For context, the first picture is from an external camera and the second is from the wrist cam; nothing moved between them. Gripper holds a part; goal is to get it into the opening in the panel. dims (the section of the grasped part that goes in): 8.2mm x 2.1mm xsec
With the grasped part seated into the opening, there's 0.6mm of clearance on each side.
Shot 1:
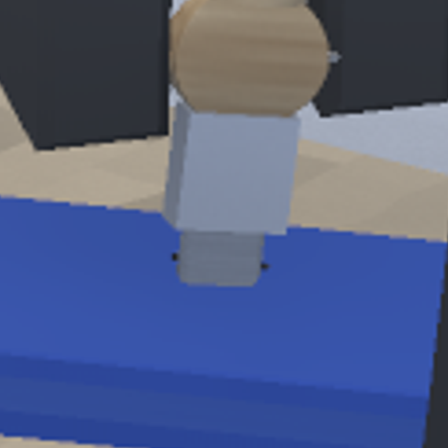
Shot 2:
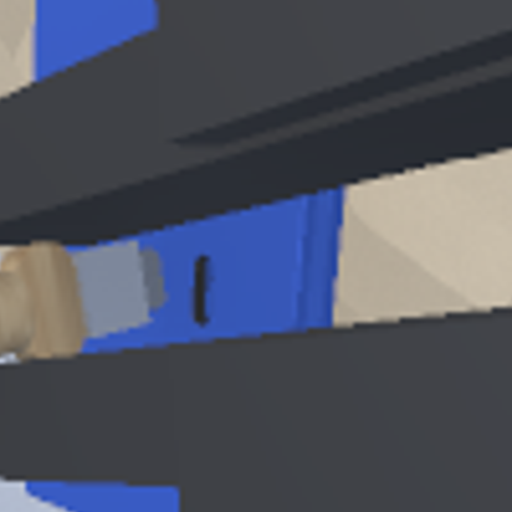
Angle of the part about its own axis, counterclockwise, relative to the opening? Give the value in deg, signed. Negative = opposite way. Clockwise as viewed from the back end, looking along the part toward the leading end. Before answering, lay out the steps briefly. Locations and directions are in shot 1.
Across its leading end, its midline runs from (180,281) to (252,284)
Matched to the opening, that would run from (179,278) to (254,287)
So it's rolled about 16° counterclockwise
Final answer: 16

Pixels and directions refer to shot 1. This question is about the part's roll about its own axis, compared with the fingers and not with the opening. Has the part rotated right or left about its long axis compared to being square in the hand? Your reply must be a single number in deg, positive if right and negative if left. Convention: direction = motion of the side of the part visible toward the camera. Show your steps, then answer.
Across its leading end, its midline runs from (180,281) to (252,284)
Square in the fingers, that would run from (180,281) to (252,284)
So it's rolled about 0°
Final answer: 0

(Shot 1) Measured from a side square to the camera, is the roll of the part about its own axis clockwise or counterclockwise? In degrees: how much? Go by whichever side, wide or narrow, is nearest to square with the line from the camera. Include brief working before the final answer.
Across its leading end, its midline runs from (180,281) to (252,284)
Square to the camera, that would run from (179,278) to (254,287)
So it's rolled about 18° counterclockwise
Final answer: 18° counterclockwise

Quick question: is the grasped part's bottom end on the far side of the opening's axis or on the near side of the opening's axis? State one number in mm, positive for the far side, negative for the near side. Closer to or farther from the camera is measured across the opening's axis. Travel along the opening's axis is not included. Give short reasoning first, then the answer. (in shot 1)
Shot 1: leading end at (216,283), opening at (220,261)
Shot 2: leading end at (157,277), opening at (203,290)
Let g be the gap along the axis, d the offset away from shot 1's camera, and s the offset to the right in shot 1
s ≈ -0.1 mm
In shot 1 it looks -2.0 mm out along the axis: 0.96 g + 0.28 d = -2.0
In shot 2 it looks 5.7 mm out along the axis: 0.68 g - 0.68 d + 0.26 s = 5.7
Solving: g = 0.3 mm, d = -8.1 mm
Final answer: -8.1

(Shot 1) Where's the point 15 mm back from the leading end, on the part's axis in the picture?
(236,129)

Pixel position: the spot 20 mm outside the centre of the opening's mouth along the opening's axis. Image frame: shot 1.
(243,61)

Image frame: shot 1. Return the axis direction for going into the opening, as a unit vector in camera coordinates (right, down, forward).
[-0.11, 0.97, 0.22]

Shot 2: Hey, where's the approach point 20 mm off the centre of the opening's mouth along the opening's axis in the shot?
(94,312)

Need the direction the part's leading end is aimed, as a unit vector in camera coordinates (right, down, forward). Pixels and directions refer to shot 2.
[0.70, -0.26, 0.66]

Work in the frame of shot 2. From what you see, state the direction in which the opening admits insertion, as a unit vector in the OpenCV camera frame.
[0.74, -0.23, 0.63]

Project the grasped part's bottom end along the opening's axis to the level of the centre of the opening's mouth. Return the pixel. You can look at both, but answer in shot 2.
(159,277)

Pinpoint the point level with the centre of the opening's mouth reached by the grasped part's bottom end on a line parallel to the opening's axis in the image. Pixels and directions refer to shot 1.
(216,285)

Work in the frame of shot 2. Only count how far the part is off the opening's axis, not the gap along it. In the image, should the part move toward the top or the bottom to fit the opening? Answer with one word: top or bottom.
bottom

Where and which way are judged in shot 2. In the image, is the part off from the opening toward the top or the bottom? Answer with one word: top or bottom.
top

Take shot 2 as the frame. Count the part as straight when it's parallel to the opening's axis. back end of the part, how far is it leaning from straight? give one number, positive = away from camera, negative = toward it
-3°

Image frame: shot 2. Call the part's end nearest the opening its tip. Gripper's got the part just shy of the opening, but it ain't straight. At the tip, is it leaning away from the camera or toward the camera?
Away
